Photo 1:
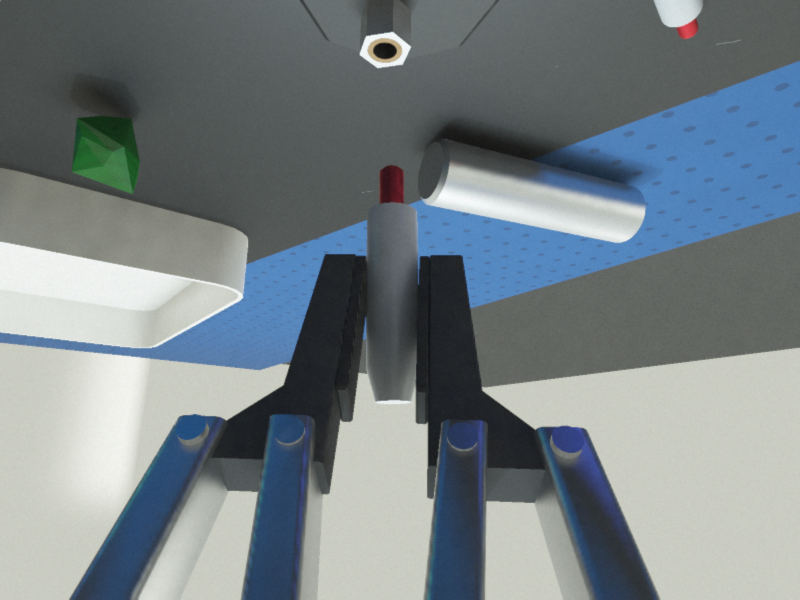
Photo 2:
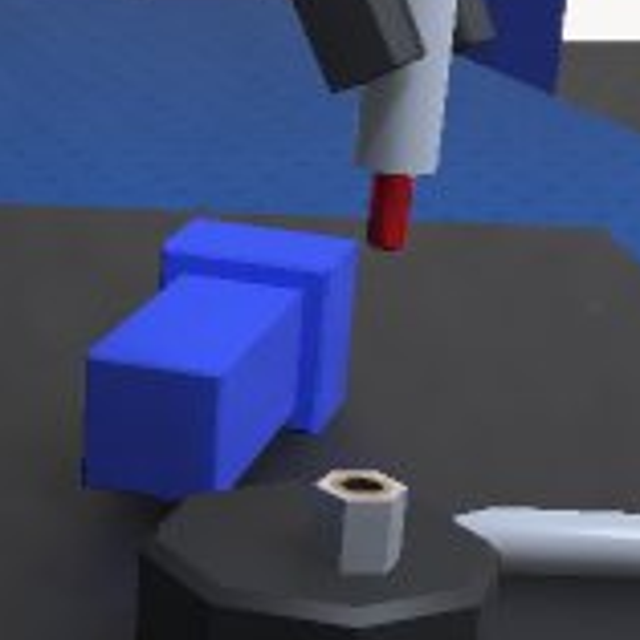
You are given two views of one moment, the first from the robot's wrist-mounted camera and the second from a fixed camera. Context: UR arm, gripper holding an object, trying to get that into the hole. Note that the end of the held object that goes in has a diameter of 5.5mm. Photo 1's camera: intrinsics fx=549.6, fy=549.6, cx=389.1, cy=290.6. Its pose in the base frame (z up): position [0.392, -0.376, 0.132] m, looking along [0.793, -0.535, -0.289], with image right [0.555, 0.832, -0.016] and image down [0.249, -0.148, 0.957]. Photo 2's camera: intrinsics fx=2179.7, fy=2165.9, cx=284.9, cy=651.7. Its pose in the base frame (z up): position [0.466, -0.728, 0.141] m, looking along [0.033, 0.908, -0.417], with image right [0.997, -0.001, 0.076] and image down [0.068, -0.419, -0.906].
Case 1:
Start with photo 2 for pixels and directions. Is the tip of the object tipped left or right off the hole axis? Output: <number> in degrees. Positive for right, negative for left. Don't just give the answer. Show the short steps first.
Tip at [385, 247]
20 mm back along its center line: [402, 97]
If it were straight, that would be at [399, 97]
The difference has a component of 2.3 px right
At about 7.66 px/mm, that's 2.3 / 7.66 = 0.3 mm
Its back end leans asin(0.3 / 20) = 1° that way, so its tip points left
Answer: -1
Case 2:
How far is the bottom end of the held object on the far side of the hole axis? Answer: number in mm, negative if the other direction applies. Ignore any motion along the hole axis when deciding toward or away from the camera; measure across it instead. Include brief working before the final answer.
Photo 2: tip at [385, 247], hole at [361, 485]
Photo 1: tip at [391, 169], hole at [384, 50]
Let g be the gap along the axis, d the offset away from photo 2's camera, and s the offset to the right in photo 2
s ≈ 0.1 mm
In photo 2 it looks 32.3 mm out along the axis: 0.94 g + 0.34 d = 32.3
In photo 1 it looks 2.1 mm across the axis (right is positive): 0.85 d + 0.52 s = 2.1
Solving: g = 33.5 mm, d = 2.4 mm
Answer: +2.4
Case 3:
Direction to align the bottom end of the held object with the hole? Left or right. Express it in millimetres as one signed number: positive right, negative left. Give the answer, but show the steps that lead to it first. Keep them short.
Tip at [385, 247], hole at [361, 485]
Gap along the axis ≈ 33.5 mm
Pushed straight in, it lands at [362, 479]
Its miss has a component of 0.4 px right
Scale that way ≈ 7.13 px/mm
Offset = 0.4 / 7.13 = 0.1 mm
Answer: -0.1
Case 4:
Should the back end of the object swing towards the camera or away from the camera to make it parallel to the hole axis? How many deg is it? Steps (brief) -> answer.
If it were straight, the object would be seen about 76° from end-on
It's seen about 77° from end-on
Its back end leans 77 - 76 = 1° away from the camera, so its tip points towards the camera
Answer: towards, 1°
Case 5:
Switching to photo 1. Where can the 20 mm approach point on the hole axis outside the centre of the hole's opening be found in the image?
[383, 120]
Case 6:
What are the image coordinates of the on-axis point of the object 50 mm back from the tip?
[393, 390]
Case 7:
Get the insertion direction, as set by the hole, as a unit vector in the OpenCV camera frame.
[0.02, -0.96, 0.29]
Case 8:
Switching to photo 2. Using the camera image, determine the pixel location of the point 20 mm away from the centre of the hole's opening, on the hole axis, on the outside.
[375, 348]
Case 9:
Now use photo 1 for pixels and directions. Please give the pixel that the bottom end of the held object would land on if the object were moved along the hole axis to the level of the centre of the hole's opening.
[393, 47]
